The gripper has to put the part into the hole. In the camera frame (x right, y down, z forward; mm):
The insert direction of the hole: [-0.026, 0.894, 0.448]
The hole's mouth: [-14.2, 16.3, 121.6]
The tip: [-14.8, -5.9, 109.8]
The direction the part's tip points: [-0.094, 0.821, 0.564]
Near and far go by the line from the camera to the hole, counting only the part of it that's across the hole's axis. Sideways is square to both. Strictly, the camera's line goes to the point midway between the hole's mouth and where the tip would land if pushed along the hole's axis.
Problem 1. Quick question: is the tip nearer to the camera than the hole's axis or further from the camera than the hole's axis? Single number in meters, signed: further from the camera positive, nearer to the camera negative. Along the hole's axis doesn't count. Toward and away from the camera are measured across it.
-0.0005
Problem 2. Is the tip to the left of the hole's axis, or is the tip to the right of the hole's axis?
Left
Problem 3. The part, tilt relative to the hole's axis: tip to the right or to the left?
Left
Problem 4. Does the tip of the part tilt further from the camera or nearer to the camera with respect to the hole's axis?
Further
